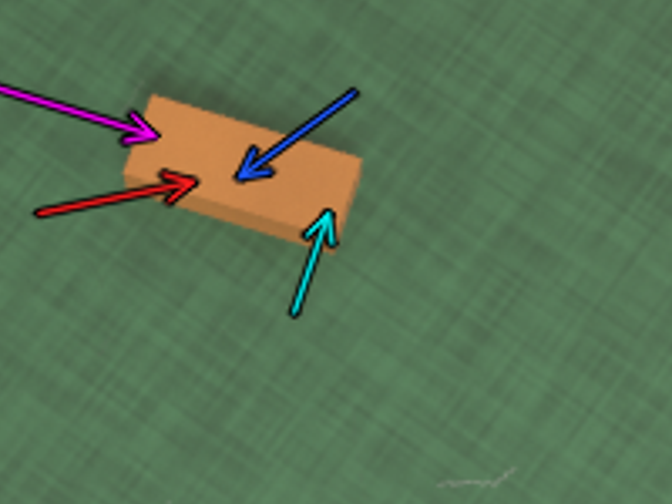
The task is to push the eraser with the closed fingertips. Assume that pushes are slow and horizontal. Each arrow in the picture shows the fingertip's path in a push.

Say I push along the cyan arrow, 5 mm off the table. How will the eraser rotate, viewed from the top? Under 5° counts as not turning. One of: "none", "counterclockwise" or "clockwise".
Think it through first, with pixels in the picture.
The push goes from [294, 313] to [328, 214].
In the picture, it goes mostly up.
The center of mass is at [243, 174].
The push's line passes right of the center of mass.
Pushing up, right of the center of mass, turns it counterclockwise.
Answer: counterclockwise
